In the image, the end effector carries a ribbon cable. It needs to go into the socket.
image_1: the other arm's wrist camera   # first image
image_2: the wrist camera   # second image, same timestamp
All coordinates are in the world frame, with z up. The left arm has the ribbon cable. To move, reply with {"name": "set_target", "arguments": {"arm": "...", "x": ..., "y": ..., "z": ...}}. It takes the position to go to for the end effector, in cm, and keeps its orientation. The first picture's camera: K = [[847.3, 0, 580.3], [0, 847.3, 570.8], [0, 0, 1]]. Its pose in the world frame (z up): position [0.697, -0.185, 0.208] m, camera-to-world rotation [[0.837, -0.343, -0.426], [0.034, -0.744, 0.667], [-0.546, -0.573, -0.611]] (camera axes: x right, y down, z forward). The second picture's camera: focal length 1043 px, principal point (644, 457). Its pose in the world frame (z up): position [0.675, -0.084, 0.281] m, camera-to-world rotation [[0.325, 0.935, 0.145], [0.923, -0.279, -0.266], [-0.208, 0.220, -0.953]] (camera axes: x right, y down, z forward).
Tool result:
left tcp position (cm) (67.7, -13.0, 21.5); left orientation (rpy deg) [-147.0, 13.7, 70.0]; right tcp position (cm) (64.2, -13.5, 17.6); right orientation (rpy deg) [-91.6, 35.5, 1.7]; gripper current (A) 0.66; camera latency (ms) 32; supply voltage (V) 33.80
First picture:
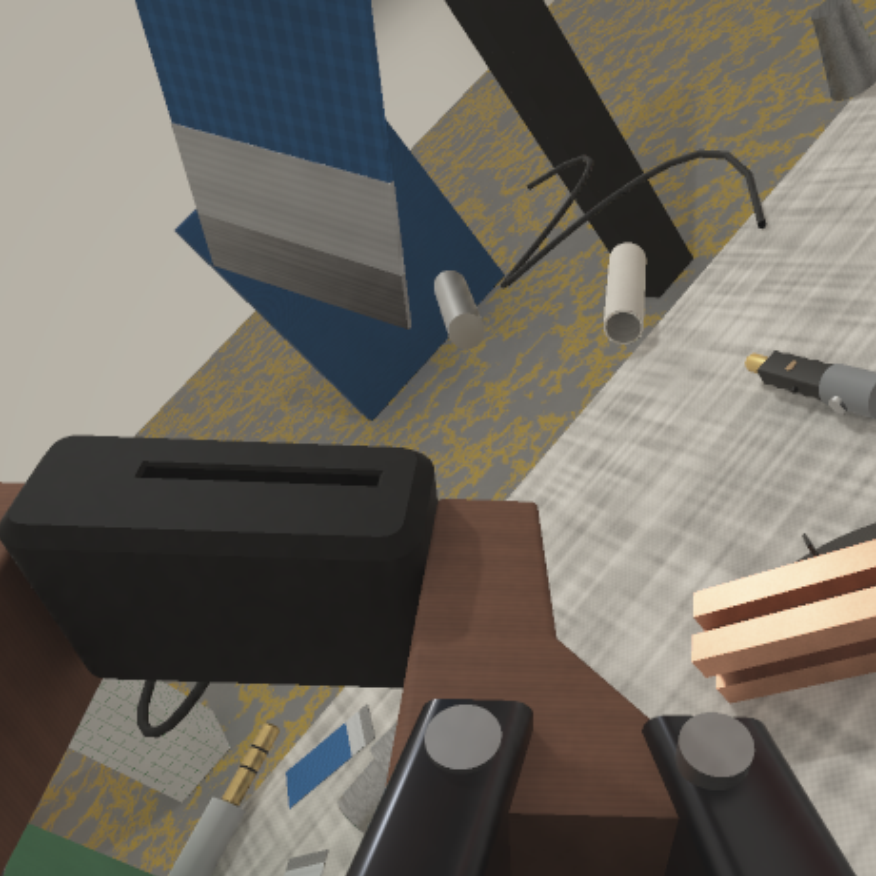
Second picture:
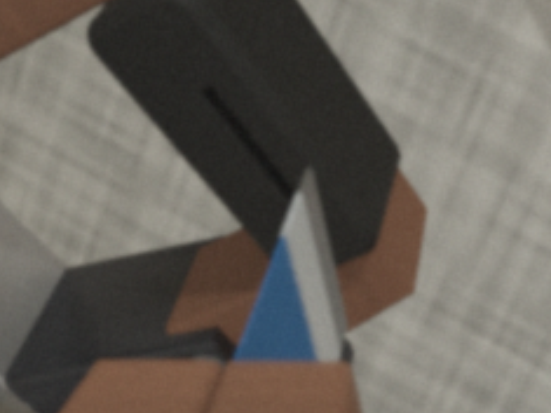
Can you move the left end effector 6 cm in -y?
{"name": "set_target", "arguments": {"arm": "left", "x": 67.7, "y": -19.0, "z": 21.5}}

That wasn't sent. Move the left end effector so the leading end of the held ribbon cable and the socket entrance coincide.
{"name": "set_target", "arguments": {"arm": "left", "x": 66.7, "y": -13.6, "z": 20.8}}
